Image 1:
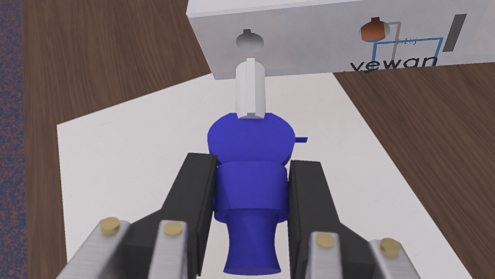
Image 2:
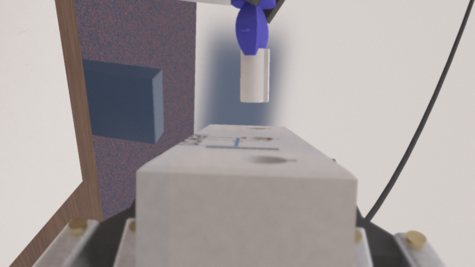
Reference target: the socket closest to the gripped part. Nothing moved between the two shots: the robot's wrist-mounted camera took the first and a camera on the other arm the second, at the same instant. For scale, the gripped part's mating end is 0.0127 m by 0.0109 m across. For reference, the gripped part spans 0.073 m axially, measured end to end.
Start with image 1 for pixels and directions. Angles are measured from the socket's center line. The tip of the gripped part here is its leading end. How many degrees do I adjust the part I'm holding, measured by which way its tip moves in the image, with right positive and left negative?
4°

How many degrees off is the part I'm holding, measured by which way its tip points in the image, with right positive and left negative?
-4°

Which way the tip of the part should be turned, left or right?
It should be turned to the right.

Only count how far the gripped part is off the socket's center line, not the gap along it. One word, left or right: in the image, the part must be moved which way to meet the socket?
left

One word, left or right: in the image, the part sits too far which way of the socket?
right

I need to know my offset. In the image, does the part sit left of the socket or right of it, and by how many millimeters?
Right of it, 1 mm

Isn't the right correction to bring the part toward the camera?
Yes

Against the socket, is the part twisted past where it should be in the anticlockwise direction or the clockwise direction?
clockwise

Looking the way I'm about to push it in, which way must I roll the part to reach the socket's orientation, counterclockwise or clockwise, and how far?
Counterclockwise, 12°.

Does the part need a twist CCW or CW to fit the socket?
It needs a 12° twist CCW.
